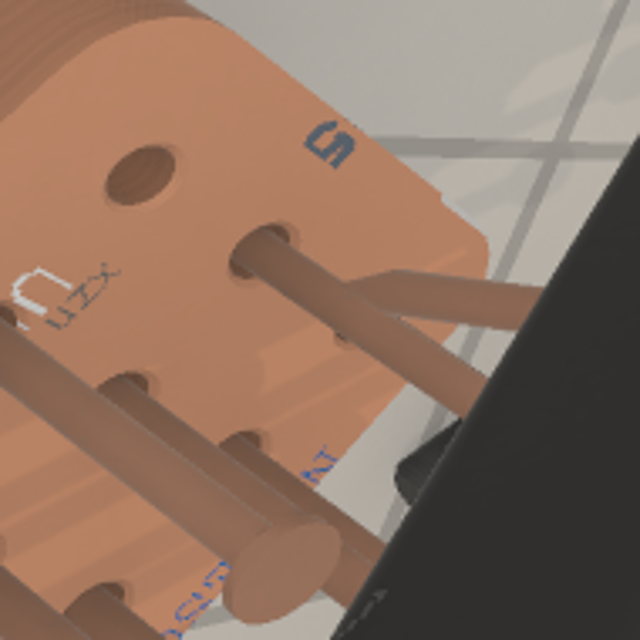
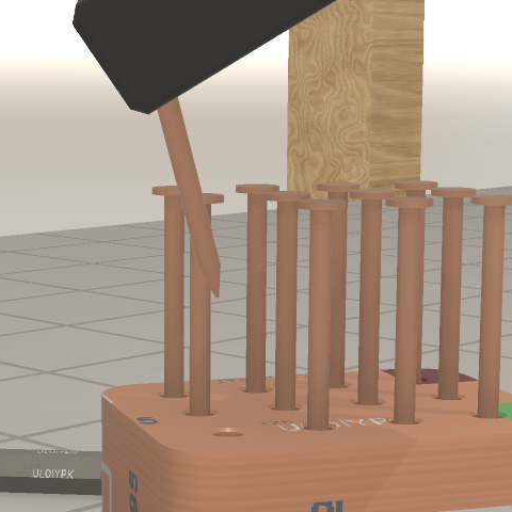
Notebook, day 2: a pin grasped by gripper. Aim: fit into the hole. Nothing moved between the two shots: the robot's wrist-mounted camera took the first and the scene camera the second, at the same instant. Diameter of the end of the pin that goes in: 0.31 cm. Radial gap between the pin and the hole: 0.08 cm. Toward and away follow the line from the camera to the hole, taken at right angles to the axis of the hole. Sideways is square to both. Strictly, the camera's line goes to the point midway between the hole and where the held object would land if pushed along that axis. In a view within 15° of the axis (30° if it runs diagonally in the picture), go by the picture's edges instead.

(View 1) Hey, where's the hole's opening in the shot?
[145, 178]
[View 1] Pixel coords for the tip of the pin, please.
[344, 285]
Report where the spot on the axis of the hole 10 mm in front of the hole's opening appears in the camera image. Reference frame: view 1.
[233, 239]
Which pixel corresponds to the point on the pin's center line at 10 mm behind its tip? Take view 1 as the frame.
[453, 299]
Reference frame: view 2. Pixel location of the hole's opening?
[228, 432]
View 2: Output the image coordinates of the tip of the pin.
[217, 297]
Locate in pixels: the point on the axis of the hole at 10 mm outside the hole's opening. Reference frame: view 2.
[228, 363]
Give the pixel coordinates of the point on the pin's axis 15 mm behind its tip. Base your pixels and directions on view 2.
[192, 200]
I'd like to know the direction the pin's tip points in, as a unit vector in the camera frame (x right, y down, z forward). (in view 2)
[0.24, 0.89, 0.40]
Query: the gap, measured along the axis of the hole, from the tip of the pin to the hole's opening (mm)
19.5
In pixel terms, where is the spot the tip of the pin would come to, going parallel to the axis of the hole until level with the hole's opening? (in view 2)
[216, 431]
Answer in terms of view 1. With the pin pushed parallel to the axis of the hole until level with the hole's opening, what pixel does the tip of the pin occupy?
[169, 166]
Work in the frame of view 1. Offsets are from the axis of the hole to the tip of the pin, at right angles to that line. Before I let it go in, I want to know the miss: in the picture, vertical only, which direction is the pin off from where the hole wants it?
Up
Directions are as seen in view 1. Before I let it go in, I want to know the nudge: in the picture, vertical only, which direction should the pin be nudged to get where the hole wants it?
Down
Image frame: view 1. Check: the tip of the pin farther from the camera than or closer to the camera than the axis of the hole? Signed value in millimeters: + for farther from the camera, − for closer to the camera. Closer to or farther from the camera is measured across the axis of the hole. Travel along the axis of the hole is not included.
+0.7
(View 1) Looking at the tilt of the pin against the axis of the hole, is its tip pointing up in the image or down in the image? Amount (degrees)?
17° down
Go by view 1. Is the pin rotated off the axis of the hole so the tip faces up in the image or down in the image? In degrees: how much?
17° down
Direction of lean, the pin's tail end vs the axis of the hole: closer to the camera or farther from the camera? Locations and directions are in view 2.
closer
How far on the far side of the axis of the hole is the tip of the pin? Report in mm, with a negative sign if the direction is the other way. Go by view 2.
+0.2
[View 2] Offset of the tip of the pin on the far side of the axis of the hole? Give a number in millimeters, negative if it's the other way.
+0.2
